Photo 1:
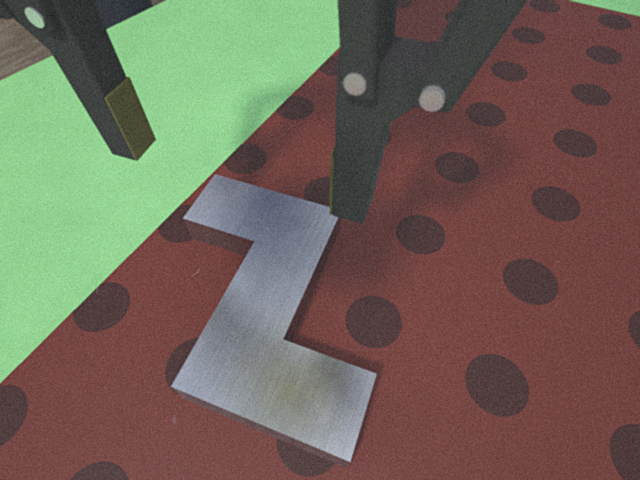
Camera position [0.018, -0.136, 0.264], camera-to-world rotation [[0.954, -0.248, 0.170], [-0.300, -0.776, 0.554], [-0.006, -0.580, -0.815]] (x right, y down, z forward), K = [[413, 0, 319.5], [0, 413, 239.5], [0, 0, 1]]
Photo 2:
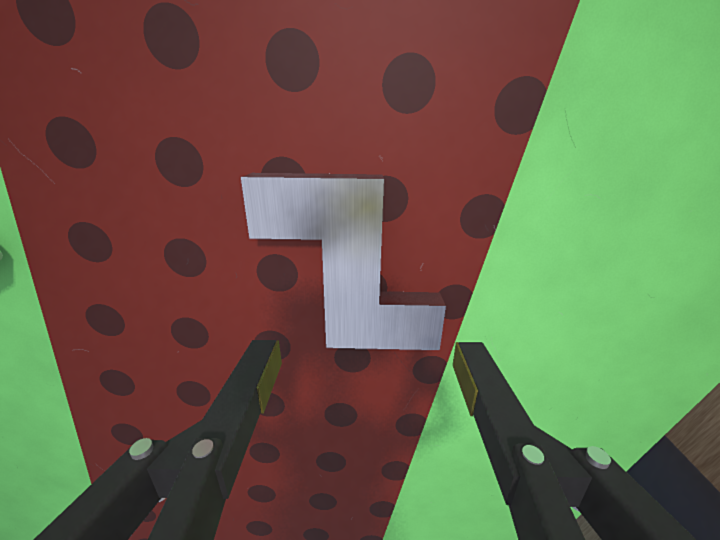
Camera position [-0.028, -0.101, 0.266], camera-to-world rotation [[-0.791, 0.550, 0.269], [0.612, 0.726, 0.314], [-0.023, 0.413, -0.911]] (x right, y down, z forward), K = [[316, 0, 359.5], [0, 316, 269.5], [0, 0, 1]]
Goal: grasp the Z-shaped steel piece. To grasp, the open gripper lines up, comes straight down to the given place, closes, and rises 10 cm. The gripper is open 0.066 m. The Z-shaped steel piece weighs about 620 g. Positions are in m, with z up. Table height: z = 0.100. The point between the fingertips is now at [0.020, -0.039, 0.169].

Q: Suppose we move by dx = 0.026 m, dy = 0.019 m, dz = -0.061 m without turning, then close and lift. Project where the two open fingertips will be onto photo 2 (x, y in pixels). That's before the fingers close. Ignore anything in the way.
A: [297, 327] and [407, 328]

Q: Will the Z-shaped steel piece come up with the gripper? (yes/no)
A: no

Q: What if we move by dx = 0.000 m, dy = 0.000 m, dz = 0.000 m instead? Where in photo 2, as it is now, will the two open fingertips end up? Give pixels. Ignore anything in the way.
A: [280, 351] and [453, 353]

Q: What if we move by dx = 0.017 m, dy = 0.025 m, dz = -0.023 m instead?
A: [302, 371] and [437, 372]
